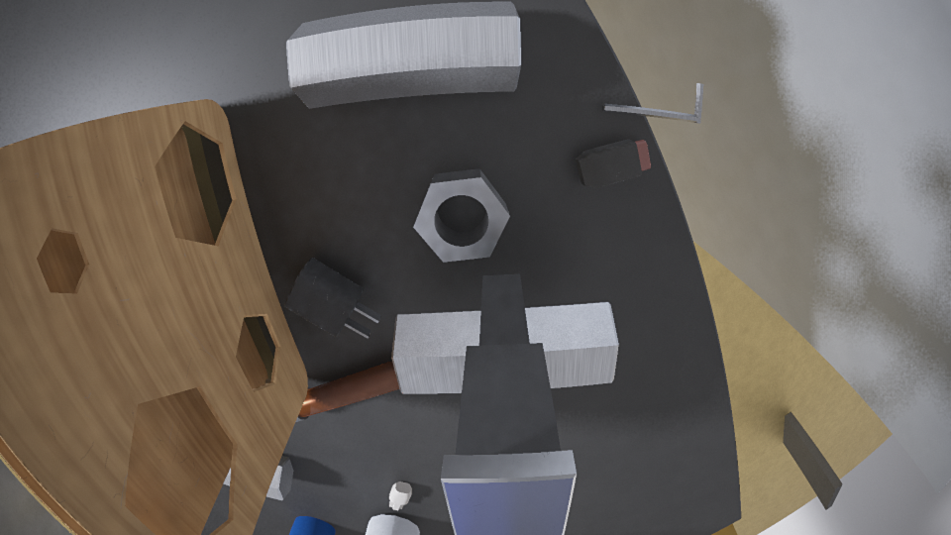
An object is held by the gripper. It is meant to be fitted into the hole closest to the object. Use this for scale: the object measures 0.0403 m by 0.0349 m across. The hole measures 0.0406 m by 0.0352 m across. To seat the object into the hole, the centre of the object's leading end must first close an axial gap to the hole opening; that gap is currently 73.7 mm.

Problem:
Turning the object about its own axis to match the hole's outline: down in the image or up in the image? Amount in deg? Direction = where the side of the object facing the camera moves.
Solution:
Down, 2°

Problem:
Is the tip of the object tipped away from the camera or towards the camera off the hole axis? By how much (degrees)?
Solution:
Away, 2°

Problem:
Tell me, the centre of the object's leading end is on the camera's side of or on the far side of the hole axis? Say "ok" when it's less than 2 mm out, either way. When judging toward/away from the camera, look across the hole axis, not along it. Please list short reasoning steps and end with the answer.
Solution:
Tip at (403, 352), hole at (260, 351)
Gap along the axis ≈ 73.7 mm
Pushed straight in, it lands at (266, 358)
Its miss has a component of 6.3 px away from the camera
Scale that way ≈ 1.04 px/mm
Offset = 6.3 / 1.04 = 6.1 mm
Answer: Far side

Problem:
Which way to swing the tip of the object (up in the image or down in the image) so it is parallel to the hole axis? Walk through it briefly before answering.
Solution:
Tip at (403, 352)
50 mm back along its center line: (512, 347)
If it were straight, that would be at (512, 342)
The difference has a component of 5.8 px down in the image
At about 2.22 px/mm, that's 5.8 / 2.22 = 2.6 mm
Its rear end leans asin(2.6 / 50) = 3° that way, so its tip points up in the image
Answer: Down

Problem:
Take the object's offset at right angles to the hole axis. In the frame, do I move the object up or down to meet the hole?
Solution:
up

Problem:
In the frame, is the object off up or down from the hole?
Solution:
down
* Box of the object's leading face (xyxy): [392, 316, 412, 389]
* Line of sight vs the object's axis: 75°
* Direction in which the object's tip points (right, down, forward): [-1.00, 0.06, 0.07]
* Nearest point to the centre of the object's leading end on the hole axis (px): (399, 343)
